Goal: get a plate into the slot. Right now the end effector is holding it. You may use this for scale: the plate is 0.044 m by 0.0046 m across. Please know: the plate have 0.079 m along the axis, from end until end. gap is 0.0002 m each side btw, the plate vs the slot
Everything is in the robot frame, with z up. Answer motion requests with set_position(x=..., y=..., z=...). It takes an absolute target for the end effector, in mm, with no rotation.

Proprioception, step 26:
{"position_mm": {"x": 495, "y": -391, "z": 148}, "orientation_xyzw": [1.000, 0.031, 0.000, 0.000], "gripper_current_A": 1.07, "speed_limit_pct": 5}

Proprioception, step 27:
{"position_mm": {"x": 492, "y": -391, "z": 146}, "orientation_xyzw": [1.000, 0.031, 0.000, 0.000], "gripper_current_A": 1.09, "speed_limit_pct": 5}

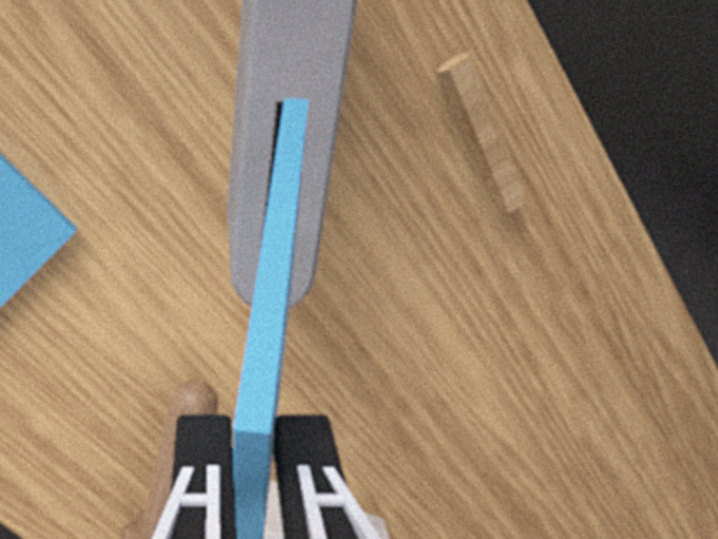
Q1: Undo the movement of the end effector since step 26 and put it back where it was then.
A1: set_position(x=495, y=-391, z=148)
